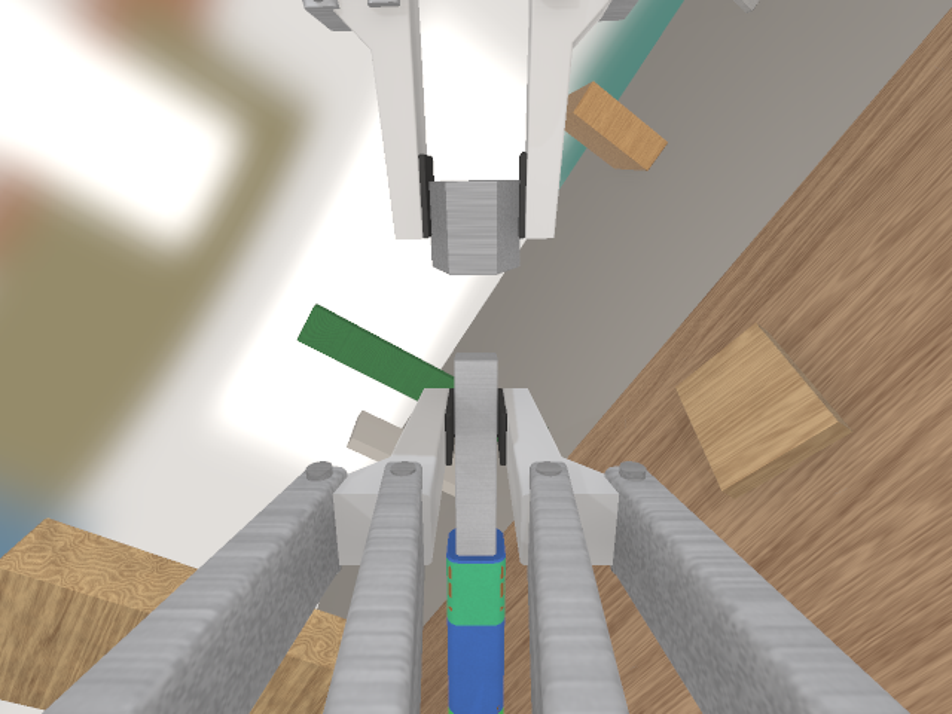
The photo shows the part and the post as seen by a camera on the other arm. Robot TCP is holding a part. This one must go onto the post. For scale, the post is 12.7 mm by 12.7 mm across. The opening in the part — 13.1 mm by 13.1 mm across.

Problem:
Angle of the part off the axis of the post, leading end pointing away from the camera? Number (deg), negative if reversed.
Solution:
+11

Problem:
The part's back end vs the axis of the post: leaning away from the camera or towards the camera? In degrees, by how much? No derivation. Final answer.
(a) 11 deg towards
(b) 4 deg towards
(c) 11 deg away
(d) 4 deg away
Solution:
a

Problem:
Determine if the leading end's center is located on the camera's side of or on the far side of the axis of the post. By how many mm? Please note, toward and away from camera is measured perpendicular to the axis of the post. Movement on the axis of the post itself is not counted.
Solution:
Unclear from this view: somewhere between 5.0 mm to the camera's side and 6.0 mm to the far side. A closer look or another angle would help.

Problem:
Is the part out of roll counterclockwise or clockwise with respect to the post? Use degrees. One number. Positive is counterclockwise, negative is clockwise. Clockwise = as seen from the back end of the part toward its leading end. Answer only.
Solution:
-4

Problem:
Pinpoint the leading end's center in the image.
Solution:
[475, 267]

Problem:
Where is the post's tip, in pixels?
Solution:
[475, 356]

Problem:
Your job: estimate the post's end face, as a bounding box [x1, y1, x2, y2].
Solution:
[453, 352, 498, 360]

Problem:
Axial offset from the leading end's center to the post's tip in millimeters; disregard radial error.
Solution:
26.4 mm

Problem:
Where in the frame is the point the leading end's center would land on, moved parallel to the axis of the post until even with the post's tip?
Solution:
[475, 356]

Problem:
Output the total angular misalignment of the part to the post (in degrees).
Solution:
11 deg
